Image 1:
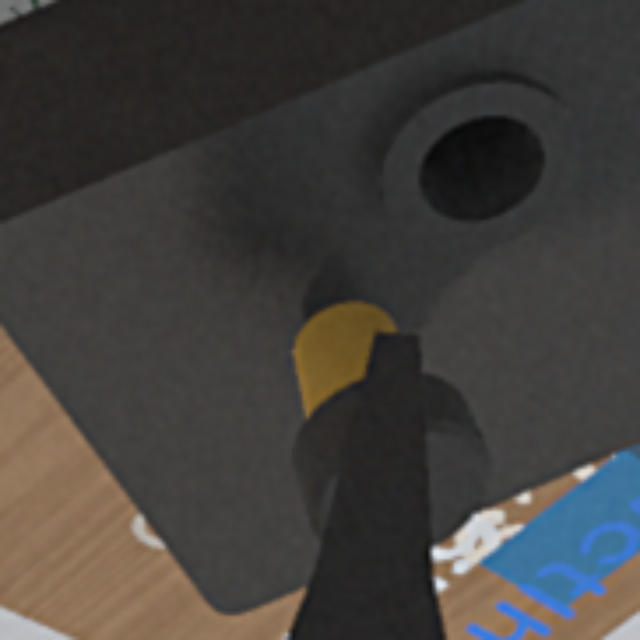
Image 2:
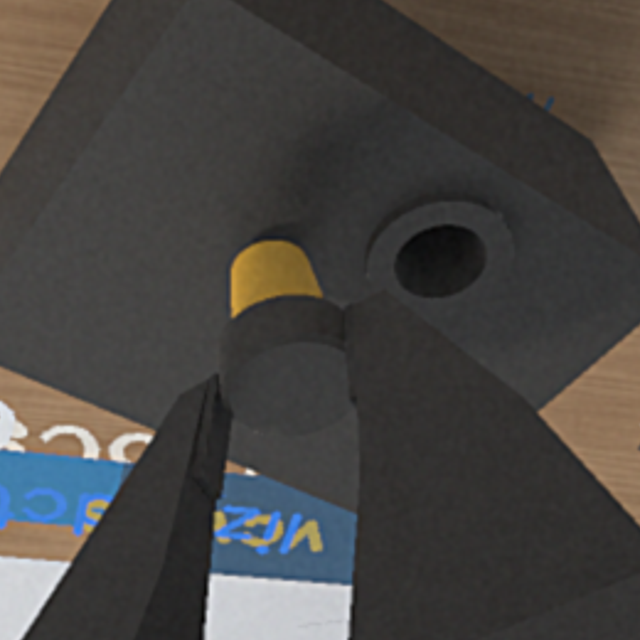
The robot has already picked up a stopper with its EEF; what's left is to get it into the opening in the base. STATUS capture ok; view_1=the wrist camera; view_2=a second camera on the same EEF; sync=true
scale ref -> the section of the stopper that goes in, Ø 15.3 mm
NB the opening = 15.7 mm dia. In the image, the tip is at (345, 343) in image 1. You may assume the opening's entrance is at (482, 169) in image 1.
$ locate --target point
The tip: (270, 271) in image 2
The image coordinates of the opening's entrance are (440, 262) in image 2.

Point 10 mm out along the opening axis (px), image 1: (505, 219)
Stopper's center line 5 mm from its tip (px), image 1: (355, 369)
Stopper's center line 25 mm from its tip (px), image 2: (293, 380)
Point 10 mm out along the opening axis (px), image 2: (453, 300)
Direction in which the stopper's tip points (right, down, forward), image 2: [-0.12, -0.64, 0.76]
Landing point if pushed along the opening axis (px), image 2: (269, 264)
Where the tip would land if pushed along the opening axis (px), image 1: (342, 333)
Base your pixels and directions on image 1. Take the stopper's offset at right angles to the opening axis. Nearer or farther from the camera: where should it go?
nearer
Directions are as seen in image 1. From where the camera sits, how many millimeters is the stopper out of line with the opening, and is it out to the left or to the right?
23.1 mm, to the left
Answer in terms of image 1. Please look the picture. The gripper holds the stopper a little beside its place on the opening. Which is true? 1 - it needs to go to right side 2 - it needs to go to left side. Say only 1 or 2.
1
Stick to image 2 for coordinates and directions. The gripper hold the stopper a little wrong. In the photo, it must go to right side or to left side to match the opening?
Right side
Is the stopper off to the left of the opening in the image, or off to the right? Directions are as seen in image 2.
It's off to the left.
